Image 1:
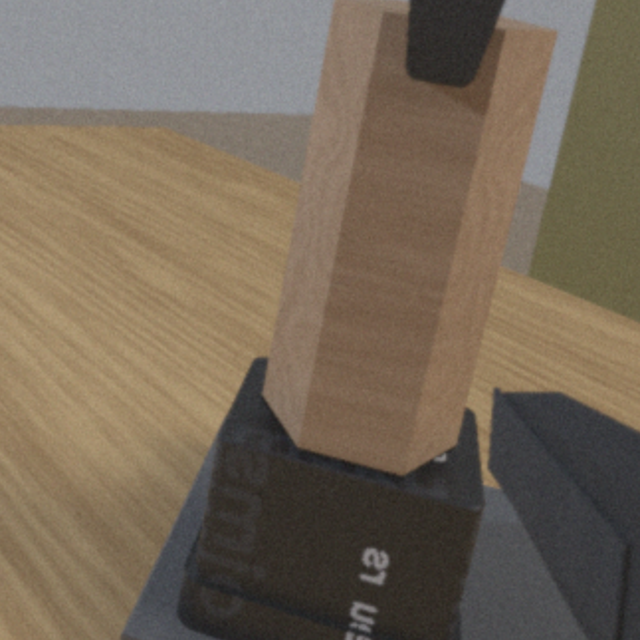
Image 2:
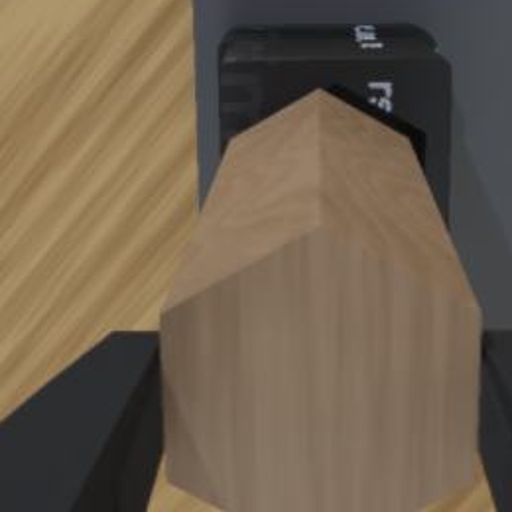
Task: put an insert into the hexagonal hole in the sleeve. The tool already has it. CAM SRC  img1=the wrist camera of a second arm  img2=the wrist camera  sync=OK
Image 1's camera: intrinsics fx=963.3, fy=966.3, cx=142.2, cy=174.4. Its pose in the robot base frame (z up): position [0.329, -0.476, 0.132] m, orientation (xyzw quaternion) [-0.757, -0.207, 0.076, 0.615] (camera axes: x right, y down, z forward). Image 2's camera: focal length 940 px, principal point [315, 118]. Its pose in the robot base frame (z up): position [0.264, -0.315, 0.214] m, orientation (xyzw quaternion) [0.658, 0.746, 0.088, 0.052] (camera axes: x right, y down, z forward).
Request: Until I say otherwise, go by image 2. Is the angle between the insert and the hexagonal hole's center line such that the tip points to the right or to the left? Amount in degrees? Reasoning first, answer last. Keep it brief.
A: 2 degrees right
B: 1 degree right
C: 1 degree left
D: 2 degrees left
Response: Tip at [319, 188]
50 mm back along its center line: [320, 296]
If it were straight, that would be at [336, 295]
The difference has a component of 16.1 px to the left
At about 7.82 px/mm, that's 16.1 / 7.82 = 2.1 mm
Its rear end leans asin(2.1 / 50) = 2° that way, so its tip points to the right
Answer: A
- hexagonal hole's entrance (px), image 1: [355, 421]
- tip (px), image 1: [356, 418]
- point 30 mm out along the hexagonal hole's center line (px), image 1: [386, 275]
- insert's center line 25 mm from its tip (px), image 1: [382, 297]
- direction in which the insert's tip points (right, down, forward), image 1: [-0.13, 0.95, 0.27]
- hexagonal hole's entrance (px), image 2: [336, 184]
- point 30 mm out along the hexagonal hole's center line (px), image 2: [348, 238]
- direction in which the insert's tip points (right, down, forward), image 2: [0.00, -0.20, 0.98]
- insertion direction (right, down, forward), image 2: [-0.04, -0.20, 0.98]
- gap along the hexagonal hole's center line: 2.1 mm
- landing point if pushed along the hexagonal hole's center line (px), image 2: [319, 185]
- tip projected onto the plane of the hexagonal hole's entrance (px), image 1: [354, 429]
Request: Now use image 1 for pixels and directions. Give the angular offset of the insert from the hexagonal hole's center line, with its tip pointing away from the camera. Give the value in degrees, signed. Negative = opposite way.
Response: 2
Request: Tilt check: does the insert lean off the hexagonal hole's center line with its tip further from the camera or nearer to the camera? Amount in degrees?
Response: 2 degrees further
